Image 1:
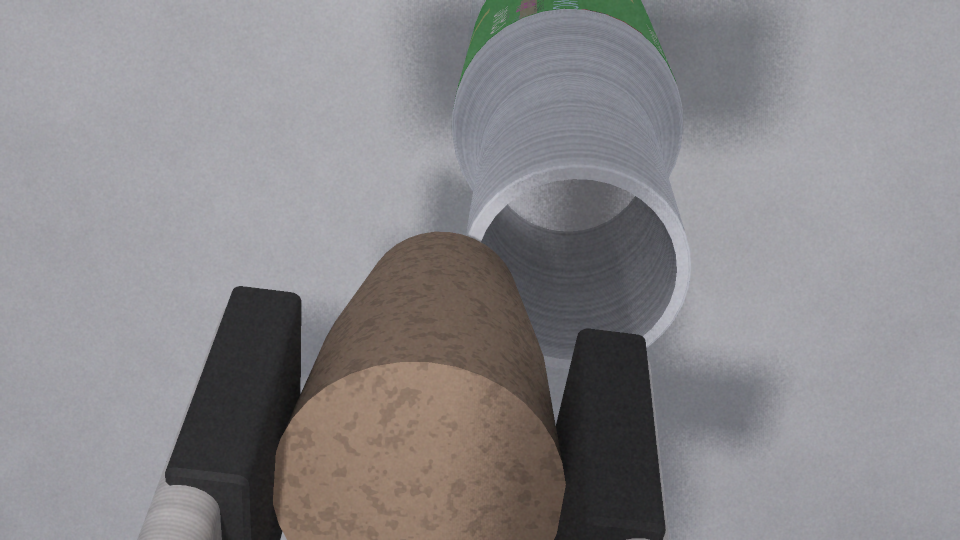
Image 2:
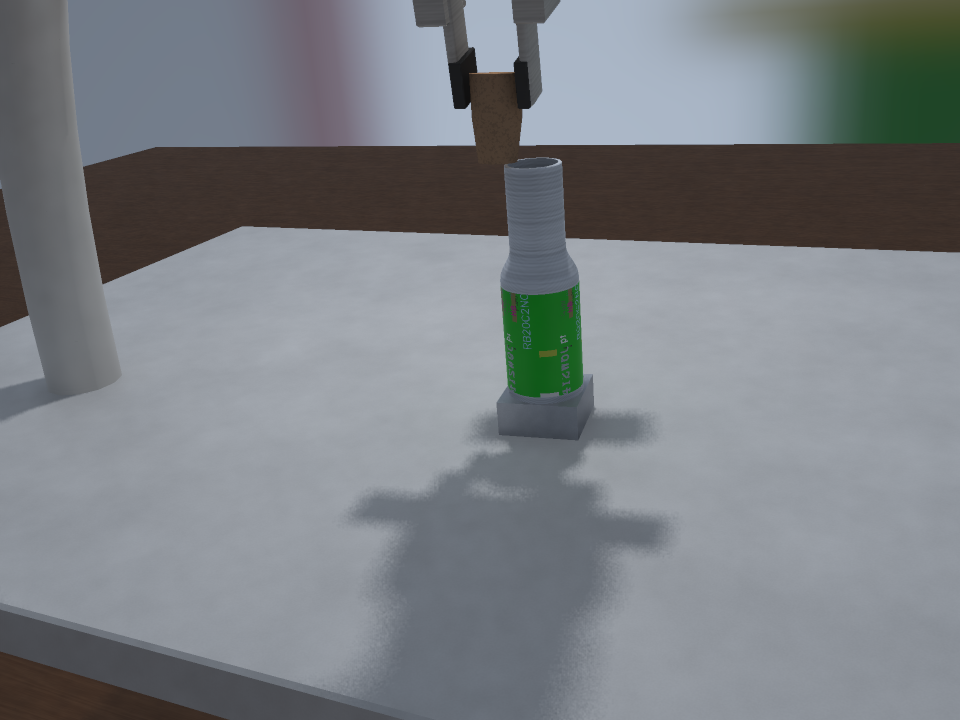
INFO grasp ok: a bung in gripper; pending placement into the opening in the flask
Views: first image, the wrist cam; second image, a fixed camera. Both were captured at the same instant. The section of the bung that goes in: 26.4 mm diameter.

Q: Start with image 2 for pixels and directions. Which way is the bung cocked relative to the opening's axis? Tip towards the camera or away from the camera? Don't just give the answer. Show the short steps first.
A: If it were straight, the bung would be seen about 80° from end-on
It's seen about 83° from end-on
Its tail end leans 83 - 80 = 3° away from the camera, so its tip points towards the camera
Final answer: towards

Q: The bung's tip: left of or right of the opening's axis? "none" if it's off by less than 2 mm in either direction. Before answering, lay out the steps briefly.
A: Tip at (497, 161), opening at (532, 163)
Gap along the axis ≈ 2.2 mm
Pushed straight in, it lands at (498, 166)
Its miss has a component of 34.7 px left
Scale that way ≈ 1.89 px/mm
Offset = 34.7 / 1.89 = 18.4 mm
Final answer: left

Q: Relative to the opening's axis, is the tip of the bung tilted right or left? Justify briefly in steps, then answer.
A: Tip at (497, 161)
30 mm back along its center line: (496, 103)
If it were straight, that would be at (493, 103)
The difference has a component of 3.0 px right
At about 1.93 px/mm, that's 3.0 / 1.93 = 1.6 mm
Its tail end leans asin(1.6 / 30) = 3° that way, so its tip points left
Final answer: left

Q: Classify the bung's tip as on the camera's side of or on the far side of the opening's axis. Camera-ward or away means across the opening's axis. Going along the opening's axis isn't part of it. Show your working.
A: Image 2: tip at (497, 161), opening at (532, 163)
Image 1: tip at (441, 303), opening at (575, 273)
Let g be the gap along the axis, d the offset away from image 2's camera, and s the offset to the right in image 2
s ≈ -18.4 mm
In image 2 it looks 1.9 mm out along the axis: 0.98 g + 0.18 d = 1.9
In image 1 it looks 3.0 mm out along the axis: 0.44 g - 0.9 d - 0.06 s = 3.0
Solving: g = 2.1 mm, d = -1.1 mm
Final answer: camera's side
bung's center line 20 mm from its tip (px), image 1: (433, 371)
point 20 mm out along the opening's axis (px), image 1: (580, 347)
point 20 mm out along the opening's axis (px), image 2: (530, 124)
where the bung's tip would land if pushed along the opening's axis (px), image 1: (443, 296)

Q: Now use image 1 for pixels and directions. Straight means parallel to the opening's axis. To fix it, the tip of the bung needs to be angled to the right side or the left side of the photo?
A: It needs to be angled to the right side.

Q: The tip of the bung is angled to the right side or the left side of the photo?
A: It is angled to the left side.

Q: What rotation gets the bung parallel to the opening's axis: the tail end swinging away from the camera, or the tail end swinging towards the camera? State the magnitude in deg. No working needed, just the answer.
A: 4° away
